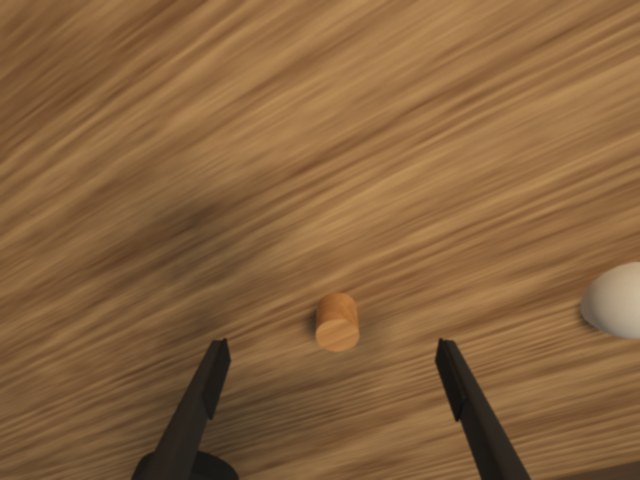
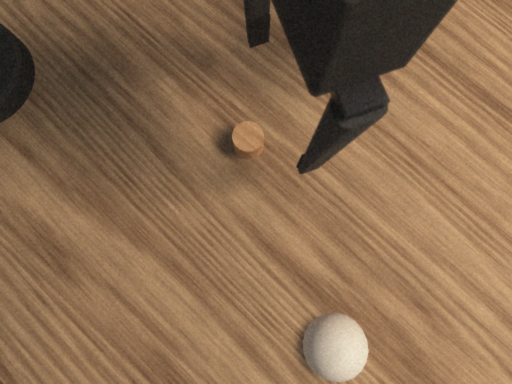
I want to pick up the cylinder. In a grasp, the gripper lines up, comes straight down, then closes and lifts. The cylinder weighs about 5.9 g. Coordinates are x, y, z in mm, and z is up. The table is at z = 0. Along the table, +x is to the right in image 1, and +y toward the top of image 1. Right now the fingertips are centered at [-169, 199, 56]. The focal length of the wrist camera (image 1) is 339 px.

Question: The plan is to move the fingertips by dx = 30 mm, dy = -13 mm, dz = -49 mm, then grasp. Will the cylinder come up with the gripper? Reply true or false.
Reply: false

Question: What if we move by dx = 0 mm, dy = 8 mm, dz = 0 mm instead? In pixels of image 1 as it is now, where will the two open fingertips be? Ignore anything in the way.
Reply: [226, 335] and [439, 334]

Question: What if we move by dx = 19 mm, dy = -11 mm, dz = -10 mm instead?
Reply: [278, 351] and [468, 351]

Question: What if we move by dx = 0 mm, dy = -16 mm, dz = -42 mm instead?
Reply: [252, 311] and [410, 311]

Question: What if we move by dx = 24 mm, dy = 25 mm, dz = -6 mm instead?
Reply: [284, 293] and [503, 292]

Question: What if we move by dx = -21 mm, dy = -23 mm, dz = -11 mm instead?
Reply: [197, 364] and [377, 365]
